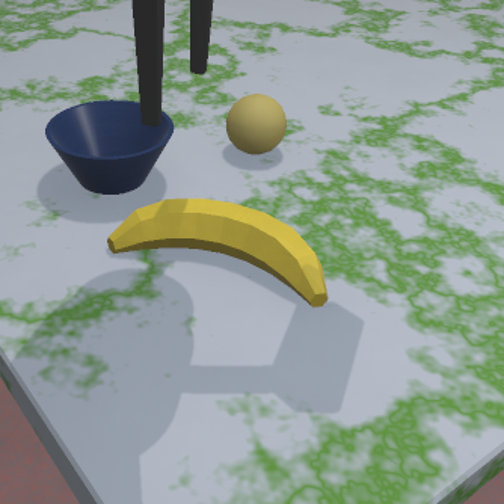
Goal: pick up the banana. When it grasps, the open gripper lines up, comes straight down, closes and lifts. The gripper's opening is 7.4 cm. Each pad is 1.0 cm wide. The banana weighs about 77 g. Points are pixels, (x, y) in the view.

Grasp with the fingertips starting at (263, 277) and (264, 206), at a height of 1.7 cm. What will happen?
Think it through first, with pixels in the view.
Way in: clear.
The fingers overlap it by 1.2 cm from their tips.
They meet a corner or a slope.
That's too steep for friction to hold.
Answer: It slips out of the fingers as they lift.
